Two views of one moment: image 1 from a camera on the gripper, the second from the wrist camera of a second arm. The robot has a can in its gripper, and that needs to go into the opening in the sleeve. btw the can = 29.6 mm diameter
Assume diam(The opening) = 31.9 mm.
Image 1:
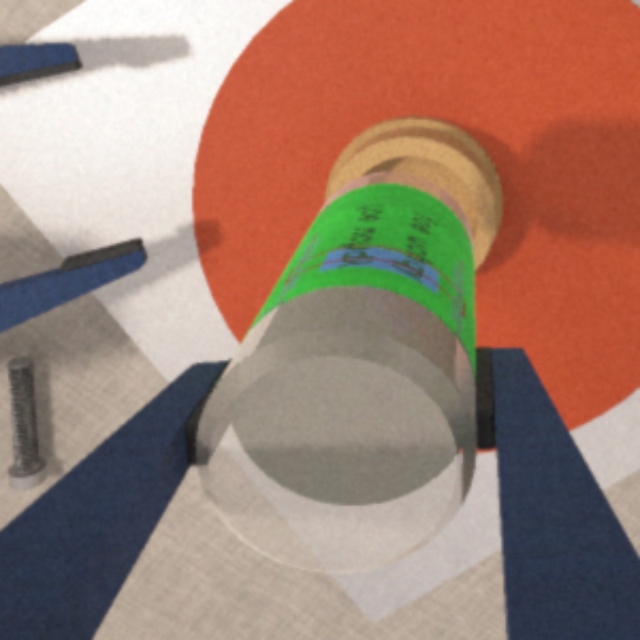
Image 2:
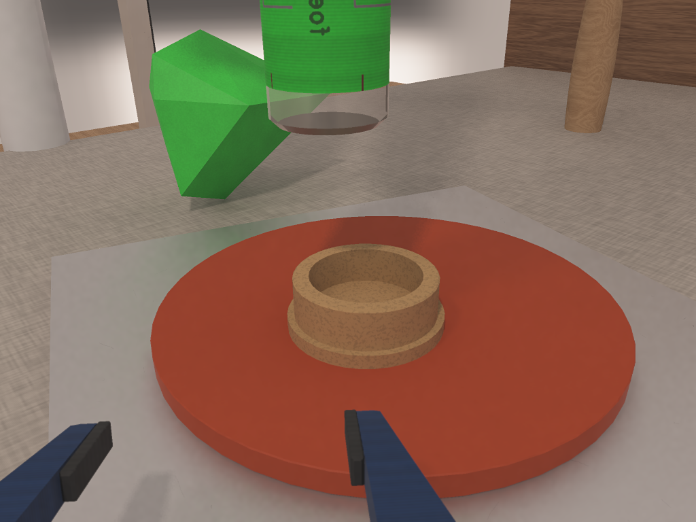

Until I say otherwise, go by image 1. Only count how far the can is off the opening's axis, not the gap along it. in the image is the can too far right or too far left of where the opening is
too far left
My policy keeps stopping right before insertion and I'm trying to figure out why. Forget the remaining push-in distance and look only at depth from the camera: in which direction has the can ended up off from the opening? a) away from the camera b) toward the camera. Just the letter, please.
b
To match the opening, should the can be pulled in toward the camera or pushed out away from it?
Pushed out
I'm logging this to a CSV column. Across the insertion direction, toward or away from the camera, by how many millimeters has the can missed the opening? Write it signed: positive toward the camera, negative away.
9.1
